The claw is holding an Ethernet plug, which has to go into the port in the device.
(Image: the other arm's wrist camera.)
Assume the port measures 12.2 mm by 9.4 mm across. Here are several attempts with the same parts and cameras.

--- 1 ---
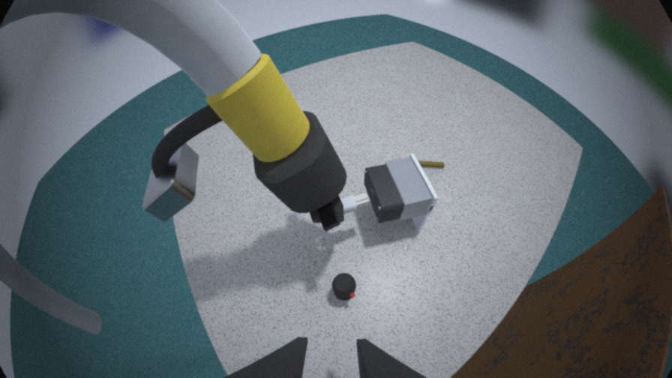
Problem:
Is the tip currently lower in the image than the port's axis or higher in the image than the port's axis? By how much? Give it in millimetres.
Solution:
6.4 mm lower
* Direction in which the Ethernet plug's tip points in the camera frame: [0.94, -0.29, 0.16]

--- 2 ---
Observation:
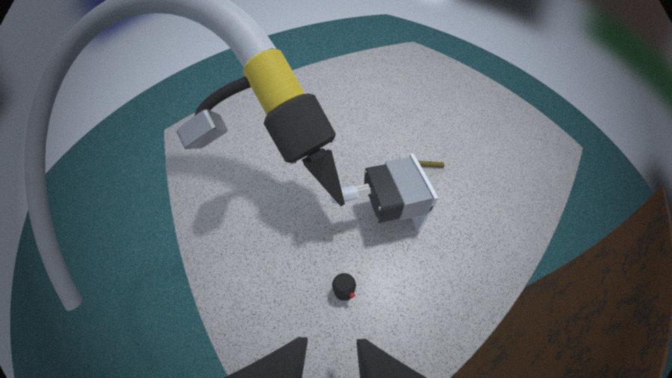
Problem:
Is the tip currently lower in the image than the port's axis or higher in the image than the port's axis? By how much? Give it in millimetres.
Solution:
3.9 mm higher
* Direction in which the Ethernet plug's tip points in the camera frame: [0.97, -0.23, 0.12]

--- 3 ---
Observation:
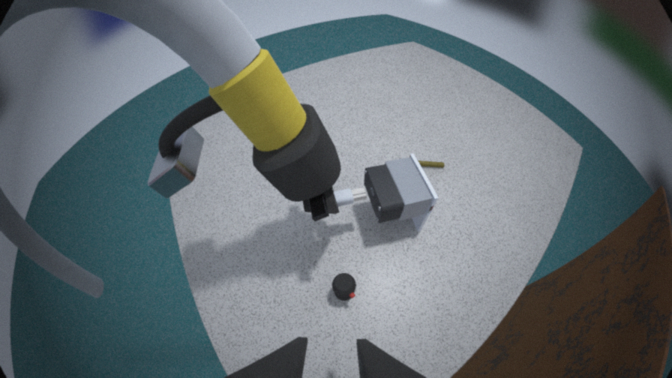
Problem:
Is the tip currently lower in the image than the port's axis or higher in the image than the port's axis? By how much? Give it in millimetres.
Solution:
0.0 mm
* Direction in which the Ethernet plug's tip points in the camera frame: [0.98, -0.20, 0.09]

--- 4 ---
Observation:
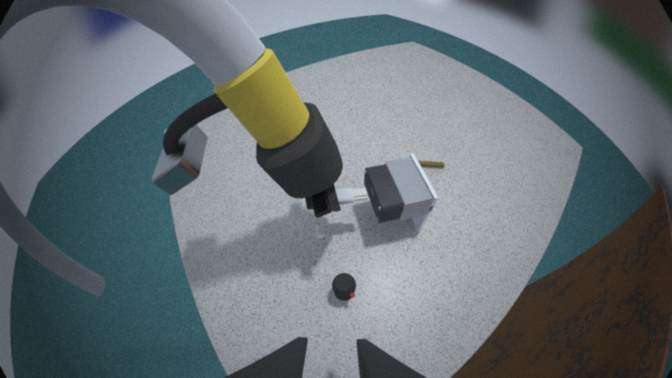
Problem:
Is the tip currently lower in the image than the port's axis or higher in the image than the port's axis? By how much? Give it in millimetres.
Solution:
1.1 mm lower
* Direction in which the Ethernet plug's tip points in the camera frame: [0.99, -0.11, -0.05]
